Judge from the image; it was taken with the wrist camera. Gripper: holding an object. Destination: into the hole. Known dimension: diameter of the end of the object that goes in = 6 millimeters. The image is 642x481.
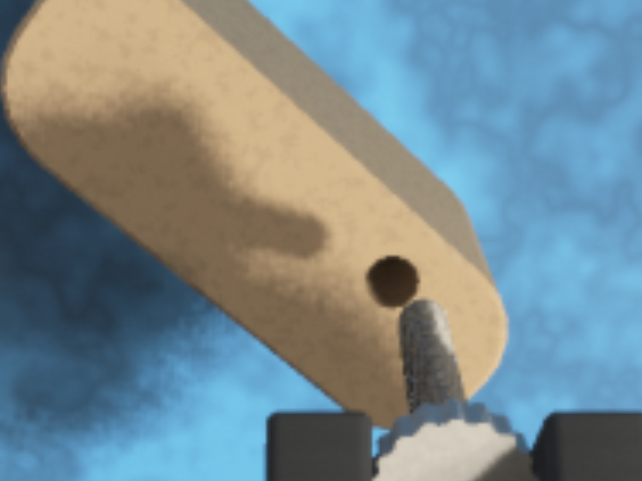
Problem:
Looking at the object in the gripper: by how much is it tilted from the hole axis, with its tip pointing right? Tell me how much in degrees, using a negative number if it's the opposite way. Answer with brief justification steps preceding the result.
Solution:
Tip at (422, 321)
30 mm back along its center line: (441, 429)
If it were straight, that would be at (441, 429)
The difference has a component of 0.0 px left
At about 10.65 px/mm, that's 0.0 / 10.65 = 0.0 mm
Its tail end leans asin(0.0 / 30) = 0° that way
Final answer: 0
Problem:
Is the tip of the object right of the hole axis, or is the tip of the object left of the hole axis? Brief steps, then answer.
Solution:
Tip at (422, 321), hole at (392, 282)
Gap along the axis ≈ 20.6 mm
Pushed straight in, it lands at (412, 269)
Its miss has a component of 22.4 px right
Scale that way ≈ 7.45 px/mm
Offset = 22.4 / 7.45 = 3.0 mm
Final answer: Right
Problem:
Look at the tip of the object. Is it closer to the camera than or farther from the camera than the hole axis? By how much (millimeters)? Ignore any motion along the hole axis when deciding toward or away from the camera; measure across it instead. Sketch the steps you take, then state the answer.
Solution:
Tip at (422, 321), hole at (392, 282)
Gap along the axis ≈ 20.6 mm
Pushed straight in, it lands at (412, 269)
Its miss has a component of 9.1 px closer to the camera
Scale that way ≈ 7.21 px/mm
Offset = 9.1 / 7.21 = 1.3 mm
Final answer: Closer, 1.3 mm
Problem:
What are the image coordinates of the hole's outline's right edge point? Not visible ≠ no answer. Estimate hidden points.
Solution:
(419, 277)
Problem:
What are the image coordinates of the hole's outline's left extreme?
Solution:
(365, 286)
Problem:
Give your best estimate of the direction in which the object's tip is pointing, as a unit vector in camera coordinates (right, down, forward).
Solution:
[0.00, -0.49, 0.87]
